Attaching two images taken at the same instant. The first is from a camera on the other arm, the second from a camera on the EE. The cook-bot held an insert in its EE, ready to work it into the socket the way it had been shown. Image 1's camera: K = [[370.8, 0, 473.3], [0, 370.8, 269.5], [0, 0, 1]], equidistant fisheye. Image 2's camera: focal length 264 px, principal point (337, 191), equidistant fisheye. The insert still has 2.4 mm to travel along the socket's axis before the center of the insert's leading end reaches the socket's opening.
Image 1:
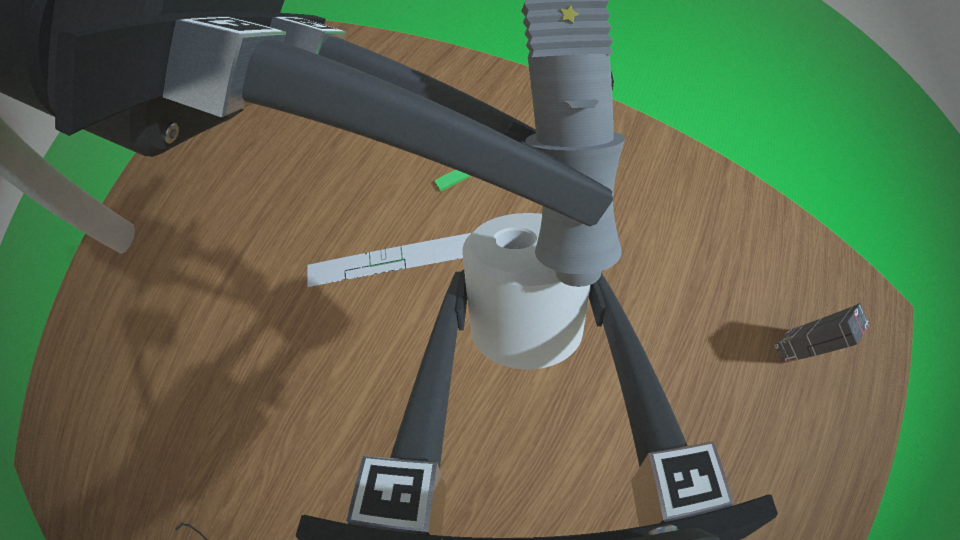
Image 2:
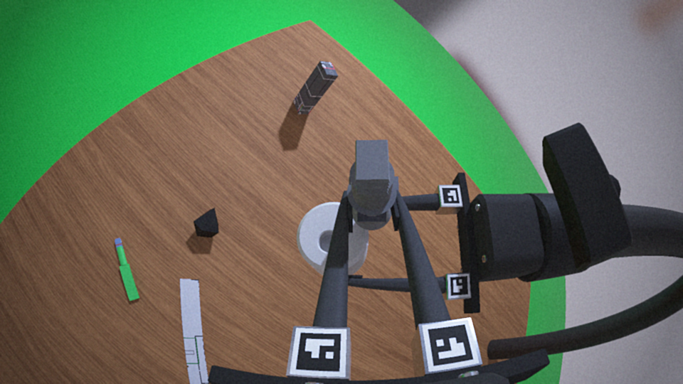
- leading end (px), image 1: (578, 273)
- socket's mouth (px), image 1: (515, 237)
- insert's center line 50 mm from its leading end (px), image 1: (571, 88)
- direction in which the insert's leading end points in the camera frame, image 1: [0.15, 0.84, 0.53]
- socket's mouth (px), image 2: (329, 241)
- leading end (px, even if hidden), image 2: (371, 214)
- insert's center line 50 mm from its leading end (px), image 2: (372, 181)
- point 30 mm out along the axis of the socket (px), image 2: (322, 226)
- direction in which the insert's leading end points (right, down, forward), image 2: [0.12, 0.36, 0.93]
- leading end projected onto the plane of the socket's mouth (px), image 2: (371, 215)
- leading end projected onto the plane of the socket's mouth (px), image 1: (577, 280)
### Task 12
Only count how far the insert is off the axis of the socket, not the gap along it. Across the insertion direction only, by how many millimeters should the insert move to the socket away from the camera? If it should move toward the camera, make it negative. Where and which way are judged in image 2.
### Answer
-14 mm
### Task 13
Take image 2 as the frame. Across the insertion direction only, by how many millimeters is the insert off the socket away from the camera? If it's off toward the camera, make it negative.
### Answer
+14 mm
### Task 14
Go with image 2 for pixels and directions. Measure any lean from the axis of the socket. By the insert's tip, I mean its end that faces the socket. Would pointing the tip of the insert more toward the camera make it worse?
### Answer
No
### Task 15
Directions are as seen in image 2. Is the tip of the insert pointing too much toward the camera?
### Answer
No
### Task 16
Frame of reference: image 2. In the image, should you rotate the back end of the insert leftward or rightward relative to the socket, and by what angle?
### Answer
Rightward, 3°
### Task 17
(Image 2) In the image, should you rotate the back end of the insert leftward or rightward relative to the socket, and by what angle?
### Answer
Rightward, 3°
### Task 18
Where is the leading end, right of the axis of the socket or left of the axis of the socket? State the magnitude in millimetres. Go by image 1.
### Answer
right, 20 mm
